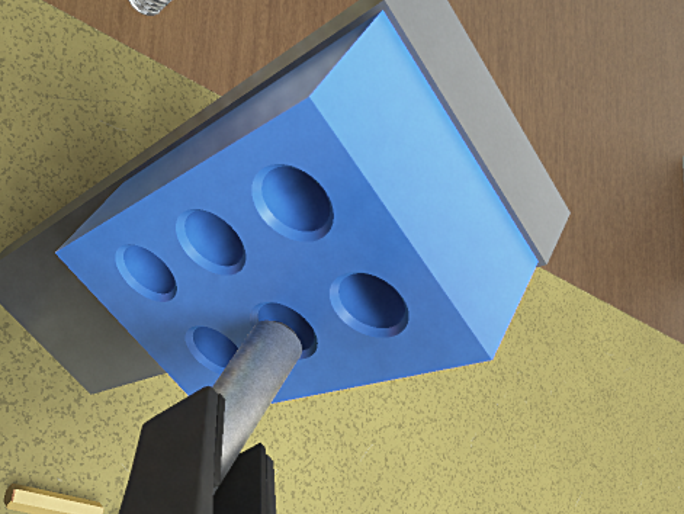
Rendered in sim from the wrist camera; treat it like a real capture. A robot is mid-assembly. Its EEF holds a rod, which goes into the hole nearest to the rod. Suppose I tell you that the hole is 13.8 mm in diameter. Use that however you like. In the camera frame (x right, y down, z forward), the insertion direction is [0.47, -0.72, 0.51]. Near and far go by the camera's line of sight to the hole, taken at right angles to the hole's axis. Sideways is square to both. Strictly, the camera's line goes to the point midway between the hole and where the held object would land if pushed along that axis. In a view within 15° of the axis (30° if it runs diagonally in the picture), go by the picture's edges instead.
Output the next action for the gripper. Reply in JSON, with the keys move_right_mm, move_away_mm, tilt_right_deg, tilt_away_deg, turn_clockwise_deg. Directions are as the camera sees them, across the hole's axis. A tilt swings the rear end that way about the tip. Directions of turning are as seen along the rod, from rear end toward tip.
{"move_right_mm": -0.1, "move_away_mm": 0.1, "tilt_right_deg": -1, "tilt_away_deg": 0, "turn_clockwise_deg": 0}

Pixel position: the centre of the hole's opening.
(283, 331)

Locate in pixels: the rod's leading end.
(281, 335)

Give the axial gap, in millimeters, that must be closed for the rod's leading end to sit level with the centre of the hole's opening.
1.2 mm

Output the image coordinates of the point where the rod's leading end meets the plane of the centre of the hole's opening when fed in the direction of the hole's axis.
(283, 331)
